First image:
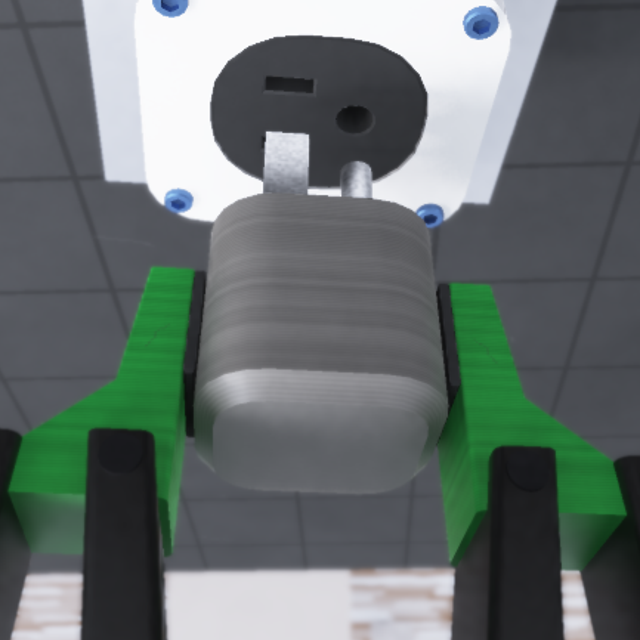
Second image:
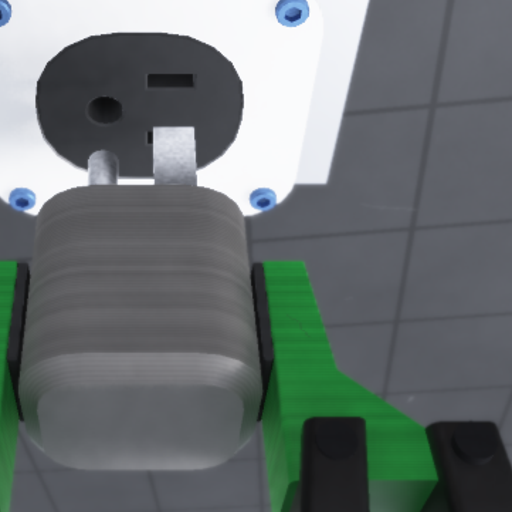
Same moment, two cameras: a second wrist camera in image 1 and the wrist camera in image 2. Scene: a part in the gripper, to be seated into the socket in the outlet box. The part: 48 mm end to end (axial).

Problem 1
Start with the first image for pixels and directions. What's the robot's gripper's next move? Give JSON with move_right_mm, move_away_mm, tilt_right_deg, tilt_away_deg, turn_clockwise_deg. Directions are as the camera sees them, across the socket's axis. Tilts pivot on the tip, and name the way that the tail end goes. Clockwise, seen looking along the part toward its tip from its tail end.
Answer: {"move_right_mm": 0.1, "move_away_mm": 0.0, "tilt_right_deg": 0, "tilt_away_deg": 0, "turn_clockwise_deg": 0}
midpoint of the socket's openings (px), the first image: [318, 118]
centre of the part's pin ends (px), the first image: [318, 167]
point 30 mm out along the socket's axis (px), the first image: [318, 261]
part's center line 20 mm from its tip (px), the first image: [317, 268]
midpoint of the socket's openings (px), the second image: [139, 111]
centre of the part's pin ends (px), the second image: [140, 158]
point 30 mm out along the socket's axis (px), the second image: [139, 248]
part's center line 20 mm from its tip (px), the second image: [140, 255]
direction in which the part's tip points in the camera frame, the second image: [0.00, -0.74, 0.67]
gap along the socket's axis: 11.3 mm
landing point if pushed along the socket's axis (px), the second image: [140, 111]
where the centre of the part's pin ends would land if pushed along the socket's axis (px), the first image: [318, 118]

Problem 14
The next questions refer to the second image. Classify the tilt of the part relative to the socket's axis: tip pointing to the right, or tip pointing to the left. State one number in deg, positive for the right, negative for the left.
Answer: 0
